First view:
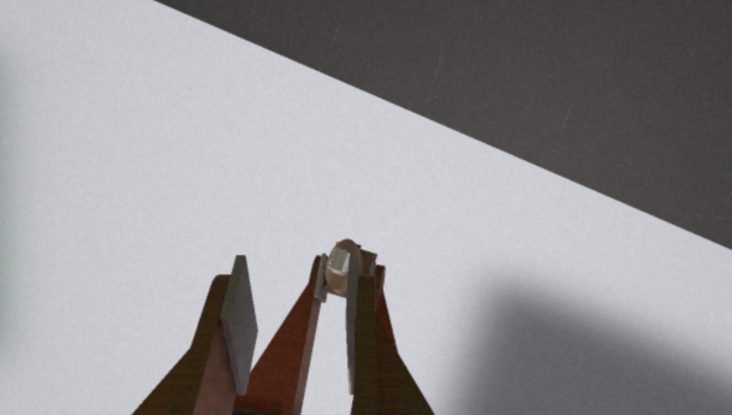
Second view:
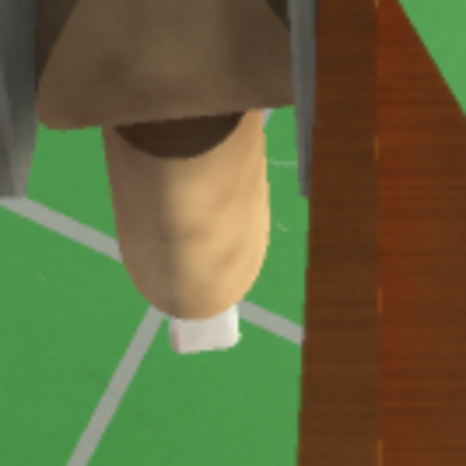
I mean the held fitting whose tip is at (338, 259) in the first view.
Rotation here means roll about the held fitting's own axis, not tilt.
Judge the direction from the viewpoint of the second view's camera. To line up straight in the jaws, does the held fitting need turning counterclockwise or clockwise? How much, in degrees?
clockwise, 8.1 degrees
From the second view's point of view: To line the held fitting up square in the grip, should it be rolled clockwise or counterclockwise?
clockwise
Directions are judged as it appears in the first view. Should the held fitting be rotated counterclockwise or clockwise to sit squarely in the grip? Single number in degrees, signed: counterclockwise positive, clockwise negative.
8.1
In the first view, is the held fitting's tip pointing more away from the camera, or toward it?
toward
